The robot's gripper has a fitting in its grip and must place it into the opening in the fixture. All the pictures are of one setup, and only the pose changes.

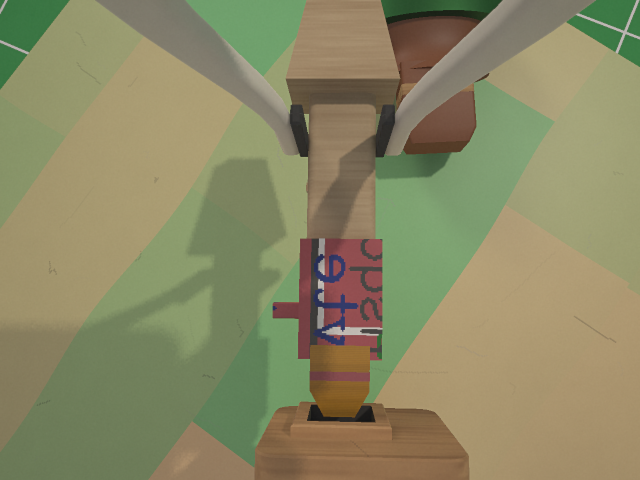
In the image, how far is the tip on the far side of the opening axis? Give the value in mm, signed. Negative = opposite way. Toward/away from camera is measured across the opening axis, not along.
-1
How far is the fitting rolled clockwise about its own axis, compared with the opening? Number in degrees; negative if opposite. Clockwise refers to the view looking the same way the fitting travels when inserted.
0.0
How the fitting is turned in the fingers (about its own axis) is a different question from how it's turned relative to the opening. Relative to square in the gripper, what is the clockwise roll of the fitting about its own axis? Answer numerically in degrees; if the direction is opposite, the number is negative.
0.0
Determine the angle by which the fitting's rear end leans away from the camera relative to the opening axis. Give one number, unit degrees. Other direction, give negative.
0.0
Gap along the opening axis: 0 mm

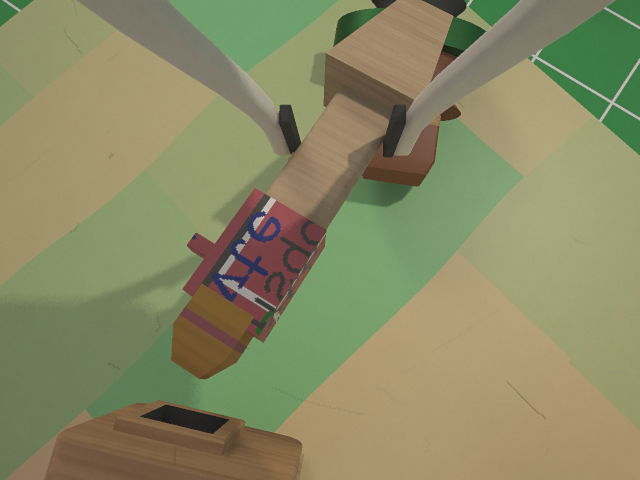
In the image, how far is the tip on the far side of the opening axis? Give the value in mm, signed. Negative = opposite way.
-2
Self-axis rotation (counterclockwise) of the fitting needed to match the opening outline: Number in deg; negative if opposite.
0.0
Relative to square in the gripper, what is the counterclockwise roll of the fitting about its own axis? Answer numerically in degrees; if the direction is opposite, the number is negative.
3.6
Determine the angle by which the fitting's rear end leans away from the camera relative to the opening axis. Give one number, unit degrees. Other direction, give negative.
2.6
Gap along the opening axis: 9 mm

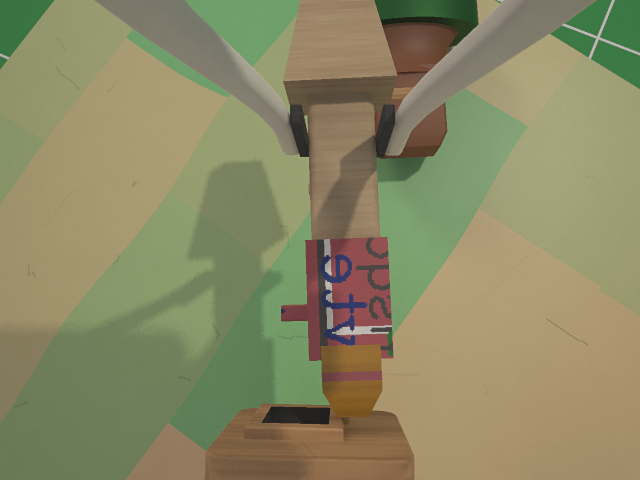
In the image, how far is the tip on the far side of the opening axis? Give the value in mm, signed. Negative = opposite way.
-3
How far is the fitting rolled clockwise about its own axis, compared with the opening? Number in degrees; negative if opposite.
0.0
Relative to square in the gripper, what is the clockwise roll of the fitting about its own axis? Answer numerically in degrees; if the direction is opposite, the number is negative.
0.0
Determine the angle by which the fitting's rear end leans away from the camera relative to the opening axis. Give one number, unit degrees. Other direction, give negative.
0.2
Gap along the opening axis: 1 mm

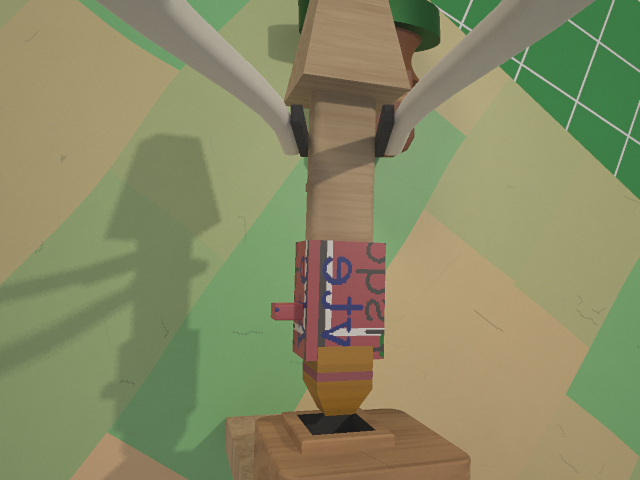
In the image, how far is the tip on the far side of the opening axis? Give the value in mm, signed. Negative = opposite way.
0
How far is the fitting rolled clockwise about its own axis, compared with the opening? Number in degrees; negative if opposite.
0.0
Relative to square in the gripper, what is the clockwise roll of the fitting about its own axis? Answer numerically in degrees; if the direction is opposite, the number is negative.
-18.7
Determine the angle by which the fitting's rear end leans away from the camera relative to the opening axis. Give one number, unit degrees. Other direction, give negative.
0.1
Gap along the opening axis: 3 mm

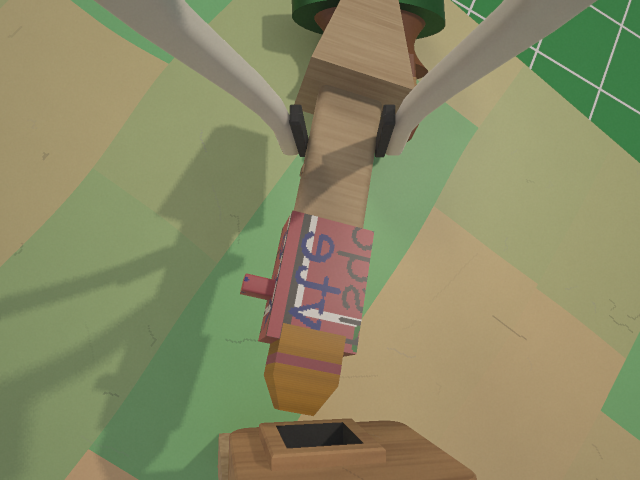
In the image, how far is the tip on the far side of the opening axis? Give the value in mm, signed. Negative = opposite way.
-1
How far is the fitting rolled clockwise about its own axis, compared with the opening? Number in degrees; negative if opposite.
-0.1
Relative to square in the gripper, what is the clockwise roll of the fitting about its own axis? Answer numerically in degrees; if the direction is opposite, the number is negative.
-16.6
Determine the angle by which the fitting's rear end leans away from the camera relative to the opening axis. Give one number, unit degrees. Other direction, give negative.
13.2
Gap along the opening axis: 4 mm

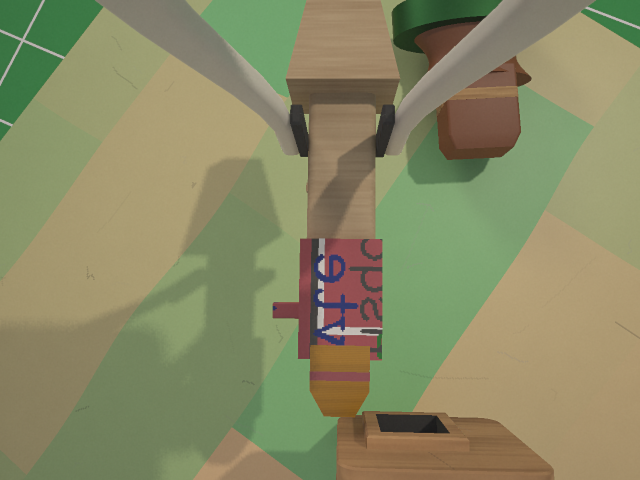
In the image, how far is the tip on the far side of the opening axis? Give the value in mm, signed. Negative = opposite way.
-2
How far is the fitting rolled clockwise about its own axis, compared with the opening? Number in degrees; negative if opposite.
0.0
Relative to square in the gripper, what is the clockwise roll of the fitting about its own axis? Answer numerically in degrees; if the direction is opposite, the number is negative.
0.0
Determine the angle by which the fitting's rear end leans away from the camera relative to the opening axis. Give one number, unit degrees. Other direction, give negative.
0.0
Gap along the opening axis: 2 mm
